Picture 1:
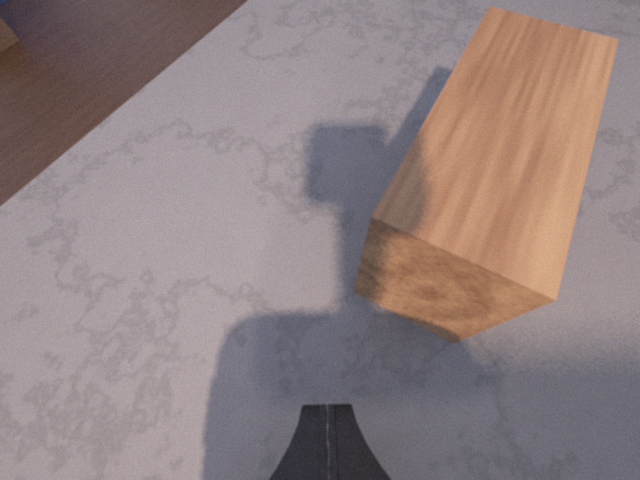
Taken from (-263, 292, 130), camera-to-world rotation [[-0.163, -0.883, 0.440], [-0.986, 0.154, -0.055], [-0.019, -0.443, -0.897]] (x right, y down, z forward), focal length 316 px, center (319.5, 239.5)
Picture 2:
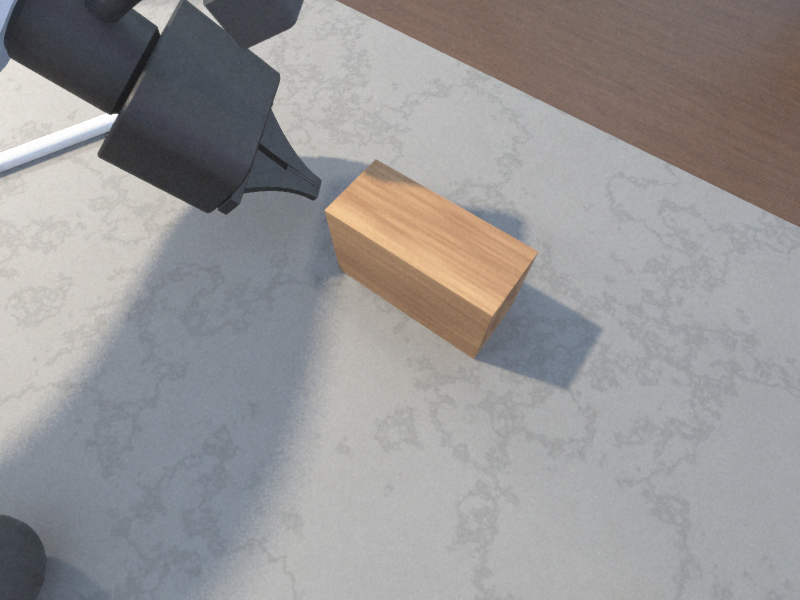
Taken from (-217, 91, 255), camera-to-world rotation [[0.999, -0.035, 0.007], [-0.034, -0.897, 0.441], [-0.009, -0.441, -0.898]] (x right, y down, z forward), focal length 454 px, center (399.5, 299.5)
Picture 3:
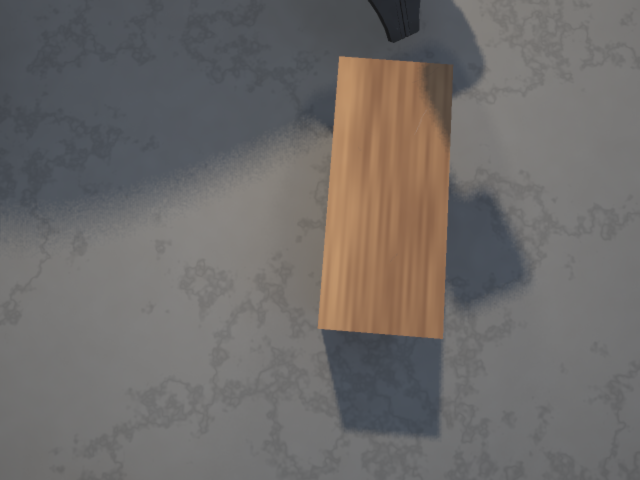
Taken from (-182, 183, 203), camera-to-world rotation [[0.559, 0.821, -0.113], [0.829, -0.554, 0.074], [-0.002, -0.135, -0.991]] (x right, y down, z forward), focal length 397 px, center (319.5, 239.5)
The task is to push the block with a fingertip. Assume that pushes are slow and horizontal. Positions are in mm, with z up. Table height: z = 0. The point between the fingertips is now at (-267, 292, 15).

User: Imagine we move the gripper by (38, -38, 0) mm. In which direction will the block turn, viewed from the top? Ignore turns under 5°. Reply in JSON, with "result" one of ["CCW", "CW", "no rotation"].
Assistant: {"result": "no rotation"}
